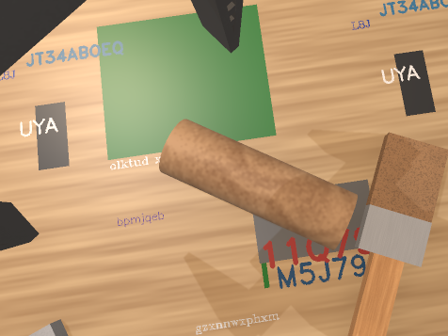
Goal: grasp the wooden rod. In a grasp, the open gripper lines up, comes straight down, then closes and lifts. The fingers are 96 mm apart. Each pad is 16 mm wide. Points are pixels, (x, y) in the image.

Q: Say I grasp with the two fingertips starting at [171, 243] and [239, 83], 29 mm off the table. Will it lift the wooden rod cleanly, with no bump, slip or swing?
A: No
